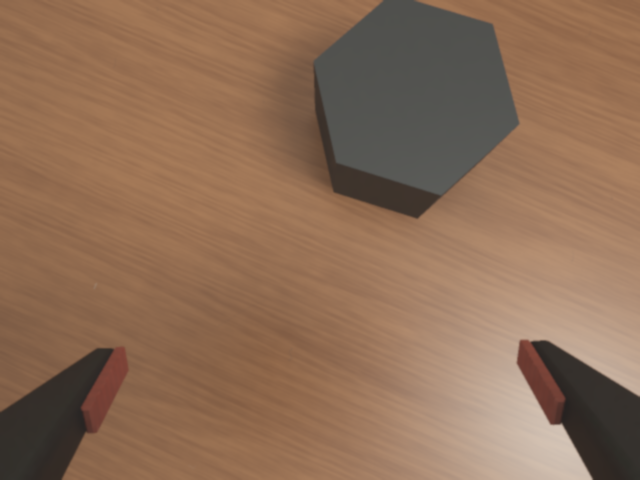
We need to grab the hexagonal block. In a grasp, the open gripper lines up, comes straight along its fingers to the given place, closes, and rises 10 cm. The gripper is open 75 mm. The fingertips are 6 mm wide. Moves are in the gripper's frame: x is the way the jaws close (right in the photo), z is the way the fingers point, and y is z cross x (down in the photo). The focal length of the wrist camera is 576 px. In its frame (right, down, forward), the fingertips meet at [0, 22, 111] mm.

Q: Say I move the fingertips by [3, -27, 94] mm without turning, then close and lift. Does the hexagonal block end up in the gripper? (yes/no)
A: no

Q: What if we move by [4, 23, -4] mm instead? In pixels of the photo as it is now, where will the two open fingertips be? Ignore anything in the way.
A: [160, 465] and [531, 459]

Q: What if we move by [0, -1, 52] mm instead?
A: [183, 245] and [457, 240]

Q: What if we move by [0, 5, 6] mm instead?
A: [140, 363] and [504, 356]

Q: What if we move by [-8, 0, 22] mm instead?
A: [119, 303] and [449, 297]

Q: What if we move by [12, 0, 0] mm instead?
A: [192, 356] and [582, 349]

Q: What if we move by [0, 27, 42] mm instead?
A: [187, 351] and [457, 347]

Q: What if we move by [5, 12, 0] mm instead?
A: [159, 409] and [532, 403]
